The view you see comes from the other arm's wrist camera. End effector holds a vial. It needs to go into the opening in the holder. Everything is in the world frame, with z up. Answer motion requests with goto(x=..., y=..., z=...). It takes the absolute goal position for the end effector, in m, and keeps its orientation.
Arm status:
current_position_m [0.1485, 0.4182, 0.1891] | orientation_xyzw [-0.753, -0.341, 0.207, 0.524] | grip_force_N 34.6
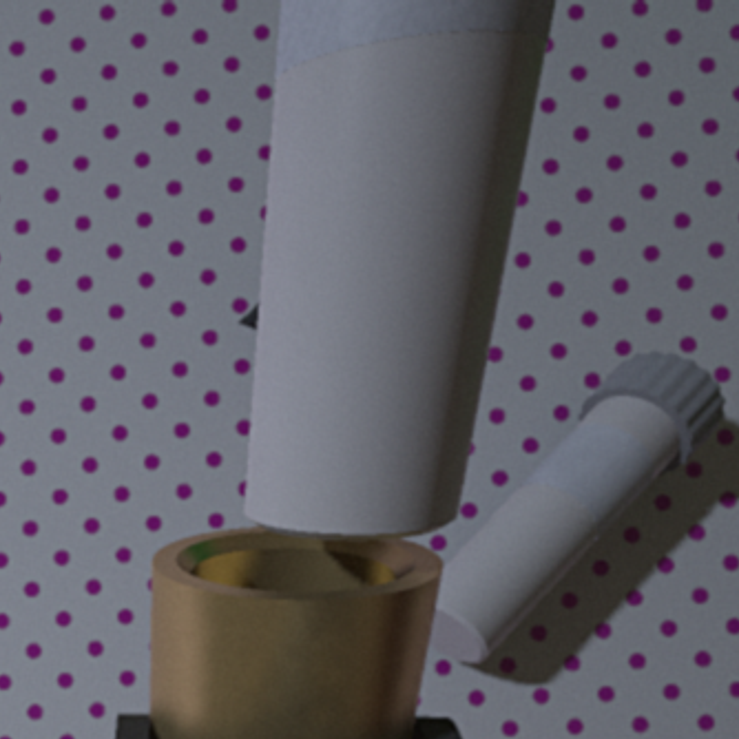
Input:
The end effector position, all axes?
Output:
[0.1485, 0.4182, 0.1891]
